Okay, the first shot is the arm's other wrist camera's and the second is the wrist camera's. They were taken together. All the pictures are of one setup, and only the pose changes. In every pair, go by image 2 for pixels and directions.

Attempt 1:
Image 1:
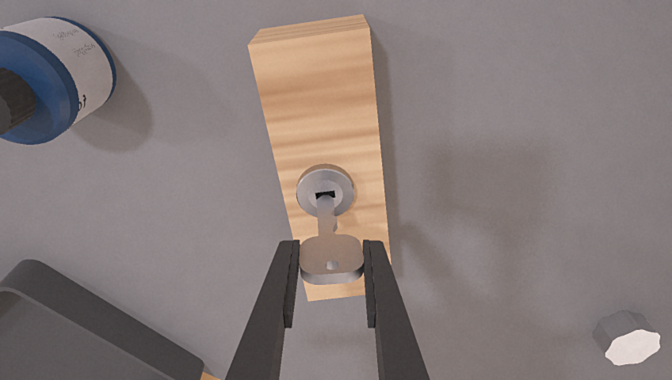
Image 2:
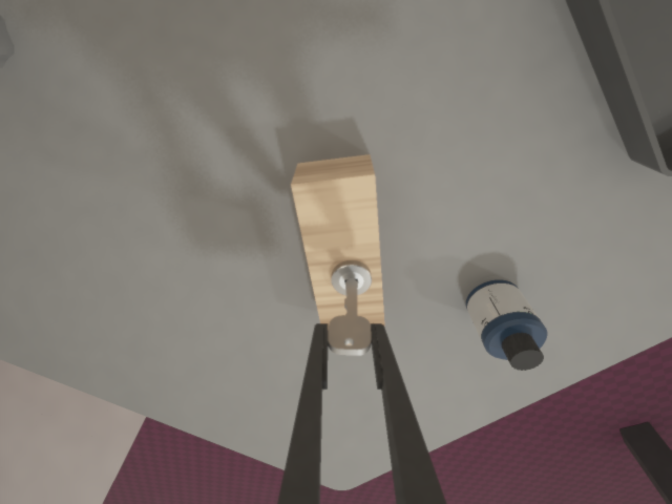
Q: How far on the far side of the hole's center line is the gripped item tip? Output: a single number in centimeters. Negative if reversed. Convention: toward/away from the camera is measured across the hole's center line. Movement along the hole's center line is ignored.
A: -0.12
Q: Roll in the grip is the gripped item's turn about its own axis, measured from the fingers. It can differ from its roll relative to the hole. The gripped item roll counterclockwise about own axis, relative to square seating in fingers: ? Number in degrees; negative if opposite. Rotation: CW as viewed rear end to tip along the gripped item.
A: 1.9
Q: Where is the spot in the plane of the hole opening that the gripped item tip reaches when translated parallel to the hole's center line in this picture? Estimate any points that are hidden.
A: (351, 279)

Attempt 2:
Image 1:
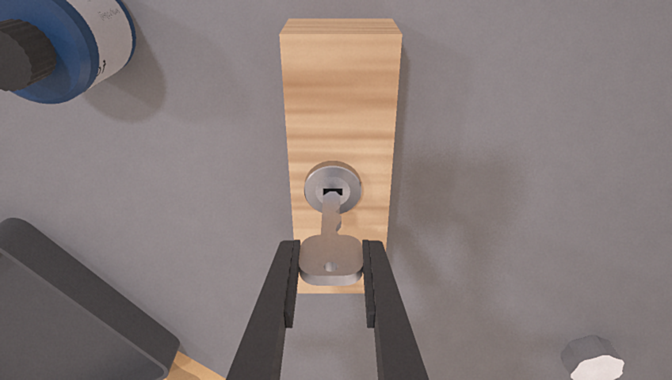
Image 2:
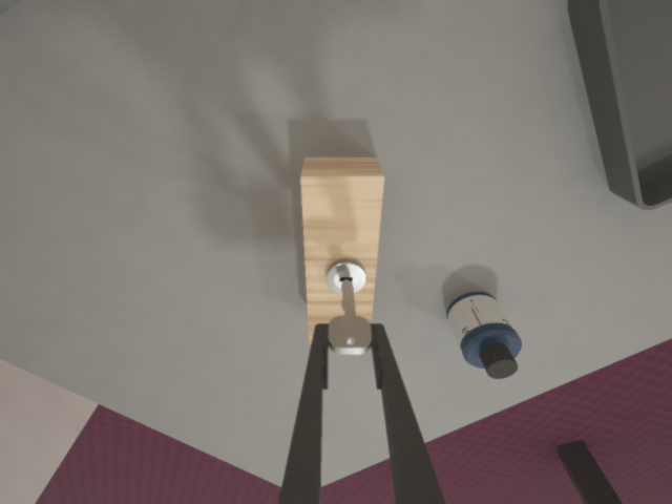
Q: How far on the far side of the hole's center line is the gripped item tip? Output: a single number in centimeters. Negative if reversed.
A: 0.00
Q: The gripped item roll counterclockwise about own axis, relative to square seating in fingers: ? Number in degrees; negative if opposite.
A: 0.0
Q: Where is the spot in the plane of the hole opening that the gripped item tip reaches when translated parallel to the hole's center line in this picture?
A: (346, 279)

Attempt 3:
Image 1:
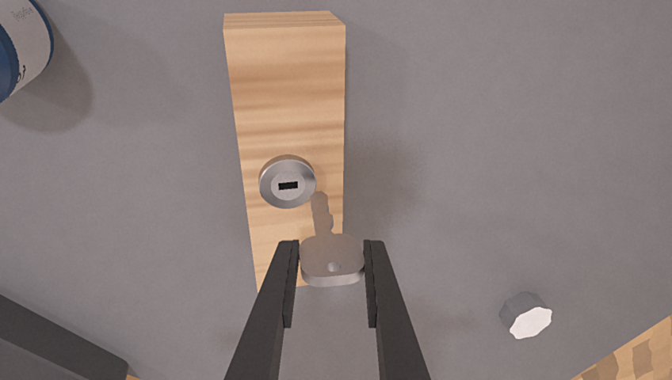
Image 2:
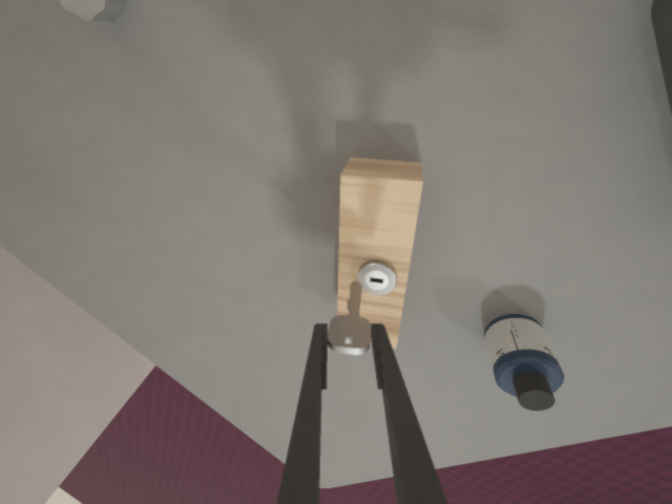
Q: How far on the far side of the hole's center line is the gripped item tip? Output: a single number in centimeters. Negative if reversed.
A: -0.03
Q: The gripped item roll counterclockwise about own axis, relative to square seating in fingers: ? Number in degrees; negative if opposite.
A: -0.1
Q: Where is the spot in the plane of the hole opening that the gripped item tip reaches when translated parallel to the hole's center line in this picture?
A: (357, 275)

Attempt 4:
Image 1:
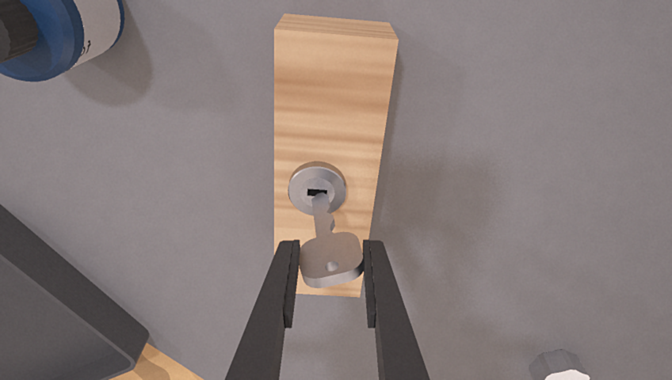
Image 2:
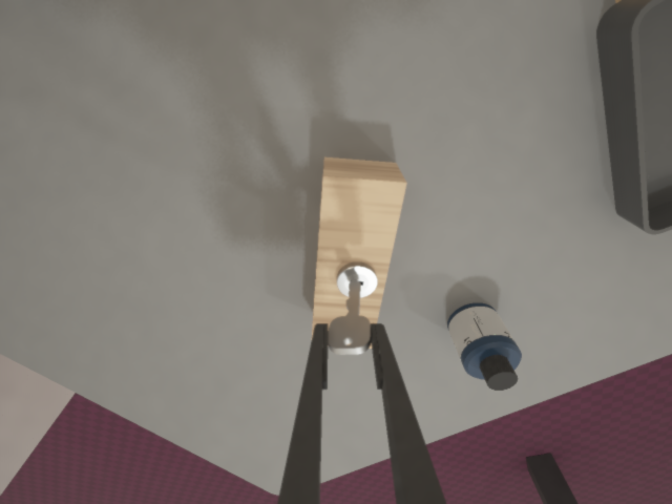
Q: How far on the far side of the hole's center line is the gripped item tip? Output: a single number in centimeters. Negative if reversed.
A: -0.14
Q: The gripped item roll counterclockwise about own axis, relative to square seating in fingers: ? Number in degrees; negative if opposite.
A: 10.9
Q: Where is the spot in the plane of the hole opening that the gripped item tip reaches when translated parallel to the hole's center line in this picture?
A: (354, 281)

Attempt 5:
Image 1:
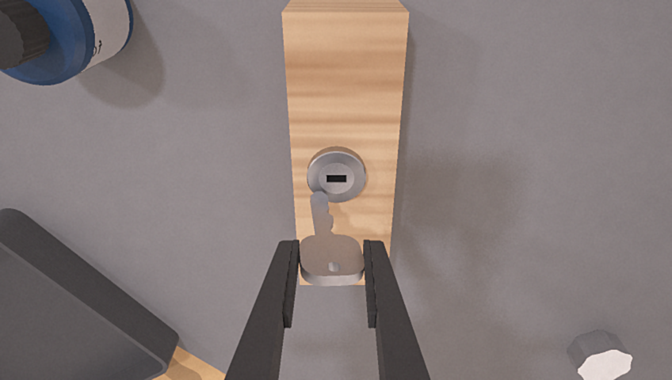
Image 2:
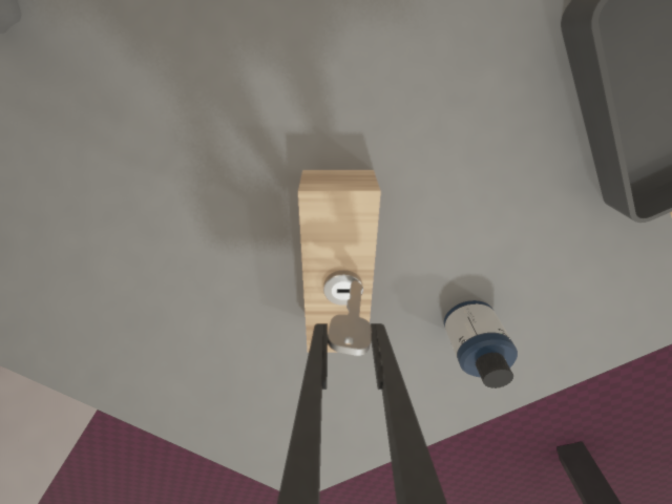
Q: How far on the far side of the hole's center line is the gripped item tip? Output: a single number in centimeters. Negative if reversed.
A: -0.57
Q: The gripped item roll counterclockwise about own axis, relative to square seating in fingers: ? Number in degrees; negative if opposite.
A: -5.4
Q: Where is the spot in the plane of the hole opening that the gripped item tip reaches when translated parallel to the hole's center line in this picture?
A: (355, 281)

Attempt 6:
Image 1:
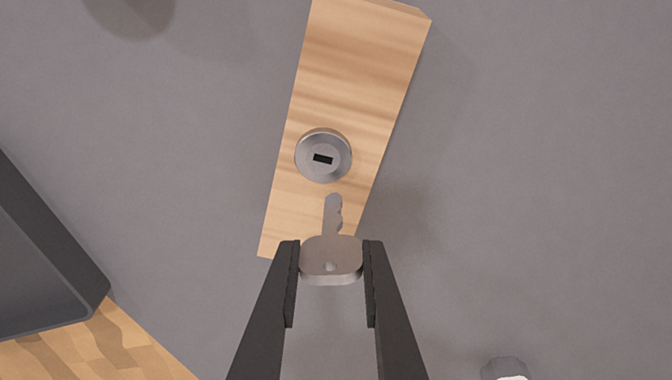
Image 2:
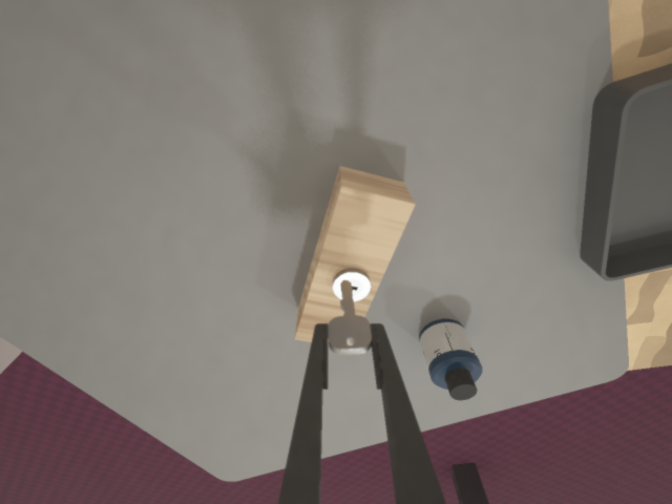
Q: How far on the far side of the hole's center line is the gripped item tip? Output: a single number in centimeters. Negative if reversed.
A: -1.15
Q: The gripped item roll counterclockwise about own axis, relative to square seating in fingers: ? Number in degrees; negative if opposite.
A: 3.2
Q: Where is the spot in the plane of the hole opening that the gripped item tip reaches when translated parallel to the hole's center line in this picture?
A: (344, 272)
